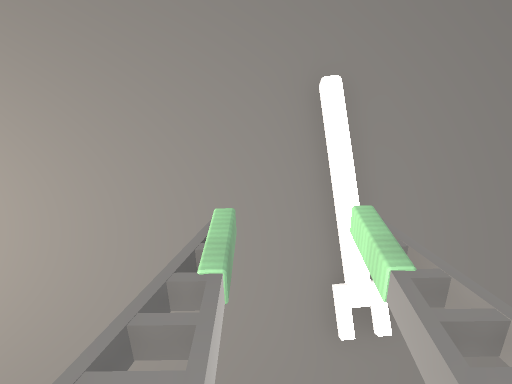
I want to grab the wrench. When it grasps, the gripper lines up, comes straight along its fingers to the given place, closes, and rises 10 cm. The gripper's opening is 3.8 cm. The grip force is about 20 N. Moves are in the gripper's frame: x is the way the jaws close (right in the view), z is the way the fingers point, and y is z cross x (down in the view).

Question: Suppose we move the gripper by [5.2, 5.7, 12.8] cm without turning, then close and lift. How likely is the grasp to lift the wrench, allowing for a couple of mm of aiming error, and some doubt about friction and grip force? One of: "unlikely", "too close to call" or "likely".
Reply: too close to call

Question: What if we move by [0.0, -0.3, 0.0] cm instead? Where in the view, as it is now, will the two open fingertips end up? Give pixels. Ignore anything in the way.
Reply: [235, 212] and [351, 210]

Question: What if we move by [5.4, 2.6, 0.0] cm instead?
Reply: [390, 283] and [497, 281]

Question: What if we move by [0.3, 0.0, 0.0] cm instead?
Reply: [243, 221] and [358, 219]

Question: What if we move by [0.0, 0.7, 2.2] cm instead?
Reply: [240, 212] and [335, 210]
